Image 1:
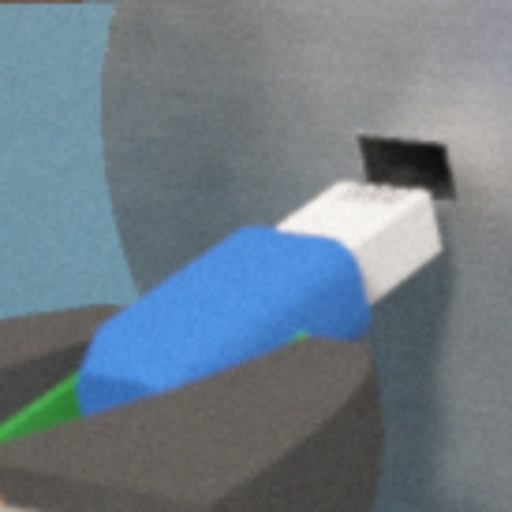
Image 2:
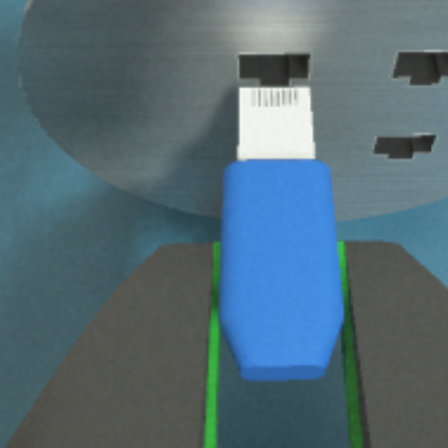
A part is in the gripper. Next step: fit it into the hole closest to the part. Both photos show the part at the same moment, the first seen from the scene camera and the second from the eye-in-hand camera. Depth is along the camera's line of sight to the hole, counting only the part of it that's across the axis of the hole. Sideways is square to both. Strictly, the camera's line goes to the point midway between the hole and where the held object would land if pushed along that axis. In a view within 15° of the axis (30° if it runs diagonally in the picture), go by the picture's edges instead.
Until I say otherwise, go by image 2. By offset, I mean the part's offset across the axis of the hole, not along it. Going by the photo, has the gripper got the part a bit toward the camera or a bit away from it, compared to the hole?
A bit away from the camera, 3.7 mm.
